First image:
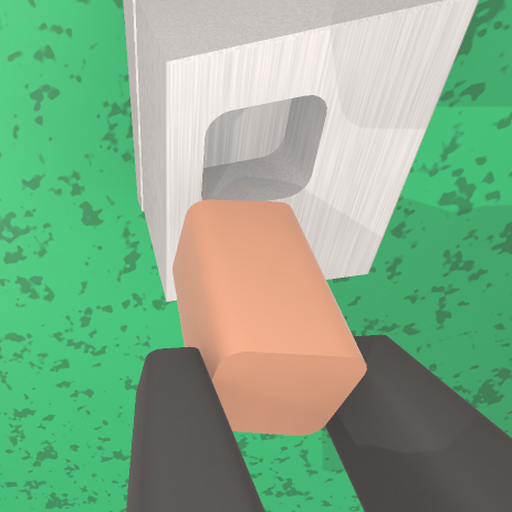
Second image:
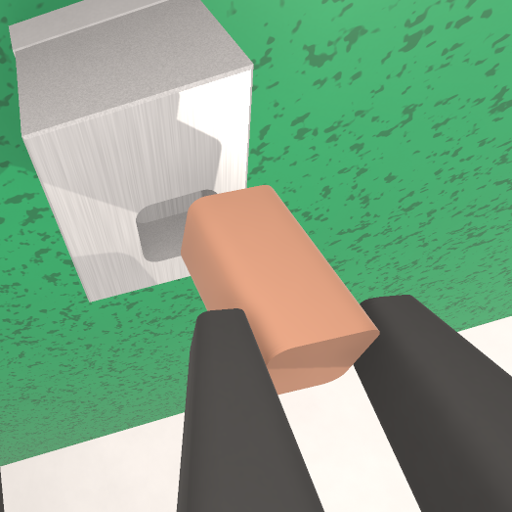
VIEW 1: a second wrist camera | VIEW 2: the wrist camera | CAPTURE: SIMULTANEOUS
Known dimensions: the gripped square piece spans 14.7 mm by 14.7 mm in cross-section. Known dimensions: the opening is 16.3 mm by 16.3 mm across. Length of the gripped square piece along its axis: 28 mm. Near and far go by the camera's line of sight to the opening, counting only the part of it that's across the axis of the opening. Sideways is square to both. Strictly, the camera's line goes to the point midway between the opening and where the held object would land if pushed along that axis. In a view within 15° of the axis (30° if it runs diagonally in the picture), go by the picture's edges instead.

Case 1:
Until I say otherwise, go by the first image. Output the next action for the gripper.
Swing the gripped square piece's tail end 3.0° right and 4.0° to the far side, pivoting on its leading end. Twist it 10.7° counterclockwise, as seen from its tail end. Move the gripped square piece 8.7 mm right and 4.4 mm to the near side. Then guide it straight in.
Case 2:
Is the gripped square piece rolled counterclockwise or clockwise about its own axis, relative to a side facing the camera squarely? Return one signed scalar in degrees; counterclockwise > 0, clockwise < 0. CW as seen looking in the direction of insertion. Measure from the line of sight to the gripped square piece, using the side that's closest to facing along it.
-27.1
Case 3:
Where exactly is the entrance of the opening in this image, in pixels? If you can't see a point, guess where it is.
(259, 157)
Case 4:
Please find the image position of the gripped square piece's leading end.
(228, 243)
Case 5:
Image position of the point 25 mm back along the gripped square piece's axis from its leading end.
(267, 373)
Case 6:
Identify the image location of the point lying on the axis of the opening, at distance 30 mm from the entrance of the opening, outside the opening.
(341, 297)
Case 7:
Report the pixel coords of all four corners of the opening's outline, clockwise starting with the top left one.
(206, 115), (332, 90), (307, 194), (200, 212)
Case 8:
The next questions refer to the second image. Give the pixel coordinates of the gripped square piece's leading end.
(224, 224)
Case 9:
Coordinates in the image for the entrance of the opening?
(179, 228)
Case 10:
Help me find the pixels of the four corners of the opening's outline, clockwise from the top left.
(133, 209), (219, 185), (219, 245), (145, 265)
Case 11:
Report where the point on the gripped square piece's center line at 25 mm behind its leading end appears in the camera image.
(297, 346)
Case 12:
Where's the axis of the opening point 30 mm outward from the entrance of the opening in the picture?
(229, 356)
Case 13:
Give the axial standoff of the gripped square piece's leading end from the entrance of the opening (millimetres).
9.5 mm
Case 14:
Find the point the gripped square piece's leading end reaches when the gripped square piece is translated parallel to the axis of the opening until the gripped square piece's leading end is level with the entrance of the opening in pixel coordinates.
(208, 190)
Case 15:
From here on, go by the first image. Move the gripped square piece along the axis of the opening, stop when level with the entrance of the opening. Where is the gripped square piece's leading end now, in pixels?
(213, 207)
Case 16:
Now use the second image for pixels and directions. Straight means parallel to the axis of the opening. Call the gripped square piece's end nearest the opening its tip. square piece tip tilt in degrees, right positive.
-3.7
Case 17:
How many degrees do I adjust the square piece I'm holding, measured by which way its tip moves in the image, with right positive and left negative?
3.7°
